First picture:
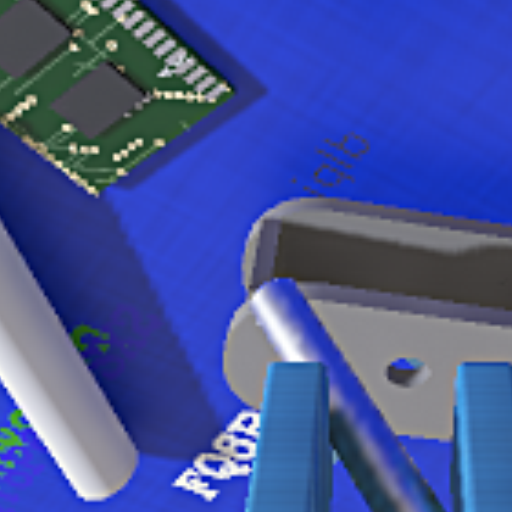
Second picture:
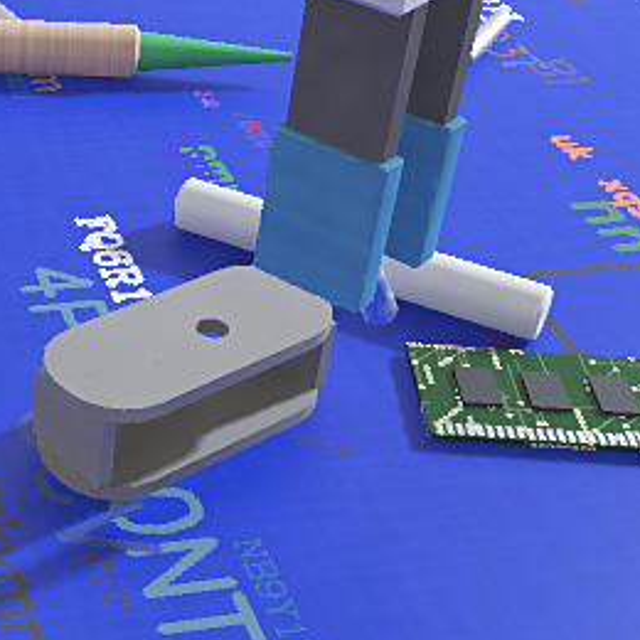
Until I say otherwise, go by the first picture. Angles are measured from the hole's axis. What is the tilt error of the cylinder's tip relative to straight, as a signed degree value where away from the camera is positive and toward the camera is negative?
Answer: -4°
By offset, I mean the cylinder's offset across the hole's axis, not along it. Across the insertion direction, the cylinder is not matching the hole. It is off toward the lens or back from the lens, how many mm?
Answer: Toward the lens, 23.8 mm.
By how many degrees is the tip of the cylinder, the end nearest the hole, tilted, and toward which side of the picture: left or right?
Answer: 33° to the left
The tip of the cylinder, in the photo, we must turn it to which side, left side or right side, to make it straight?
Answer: right
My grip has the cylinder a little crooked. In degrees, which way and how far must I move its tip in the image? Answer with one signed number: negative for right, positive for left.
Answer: -33°
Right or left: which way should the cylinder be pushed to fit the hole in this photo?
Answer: It should be pushed to the right.
